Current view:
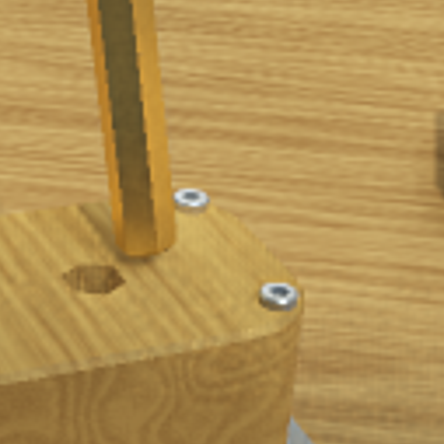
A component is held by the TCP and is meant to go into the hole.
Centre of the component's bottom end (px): [146, 246]
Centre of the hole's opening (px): [93, 278]
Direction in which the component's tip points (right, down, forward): [0.09, 0.85, 0.52]
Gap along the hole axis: 3.0 mm
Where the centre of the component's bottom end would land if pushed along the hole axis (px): [145, 268]
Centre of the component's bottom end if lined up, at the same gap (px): [94, 256]
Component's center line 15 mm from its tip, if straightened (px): [153, 130]
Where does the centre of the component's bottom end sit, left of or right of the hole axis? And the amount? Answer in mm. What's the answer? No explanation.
6.1 mm right
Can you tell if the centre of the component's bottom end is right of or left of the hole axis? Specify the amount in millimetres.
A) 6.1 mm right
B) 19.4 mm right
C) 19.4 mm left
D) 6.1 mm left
A
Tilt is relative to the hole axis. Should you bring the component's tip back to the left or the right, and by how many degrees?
The left, 9°
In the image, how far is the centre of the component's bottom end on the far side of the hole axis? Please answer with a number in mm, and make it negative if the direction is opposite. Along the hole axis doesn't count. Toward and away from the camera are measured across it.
3.1
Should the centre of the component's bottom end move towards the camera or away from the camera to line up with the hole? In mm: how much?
3.1 mm towards
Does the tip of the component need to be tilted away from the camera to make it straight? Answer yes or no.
yes
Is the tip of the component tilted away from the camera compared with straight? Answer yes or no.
no
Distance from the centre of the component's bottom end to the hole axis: 6.9 mm
